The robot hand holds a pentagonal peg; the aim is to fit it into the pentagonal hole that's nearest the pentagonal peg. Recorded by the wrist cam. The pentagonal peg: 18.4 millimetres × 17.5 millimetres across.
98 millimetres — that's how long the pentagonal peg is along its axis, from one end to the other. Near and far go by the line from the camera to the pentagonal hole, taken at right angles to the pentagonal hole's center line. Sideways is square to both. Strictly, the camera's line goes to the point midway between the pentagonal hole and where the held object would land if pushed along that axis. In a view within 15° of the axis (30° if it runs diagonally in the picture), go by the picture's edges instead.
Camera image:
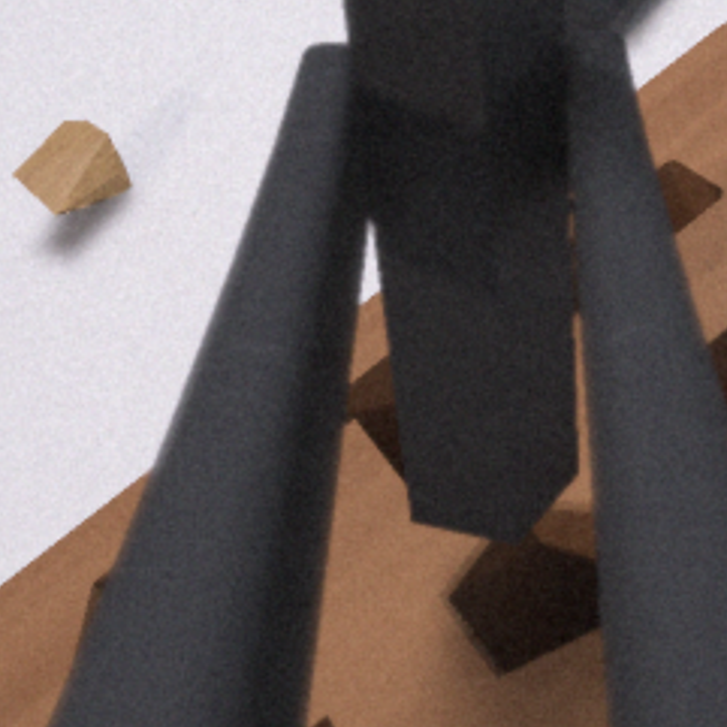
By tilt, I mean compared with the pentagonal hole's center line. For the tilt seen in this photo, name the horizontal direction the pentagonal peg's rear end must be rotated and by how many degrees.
Left, 20.4°
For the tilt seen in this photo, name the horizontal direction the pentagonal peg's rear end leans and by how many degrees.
Right, 20.4°
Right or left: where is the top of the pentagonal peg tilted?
right
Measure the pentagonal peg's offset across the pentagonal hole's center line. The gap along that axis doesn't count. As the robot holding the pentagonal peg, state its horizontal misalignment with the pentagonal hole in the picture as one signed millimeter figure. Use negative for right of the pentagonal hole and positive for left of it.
-2.0 mm
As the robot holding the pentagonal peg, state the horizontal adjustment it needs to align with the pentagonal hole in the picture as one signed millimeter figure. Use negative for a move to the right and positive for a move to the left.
+2.0 mm
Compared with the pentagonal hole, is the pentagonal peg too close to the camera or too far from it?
Too far
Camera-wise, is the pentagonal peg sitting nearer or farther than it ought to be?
farther
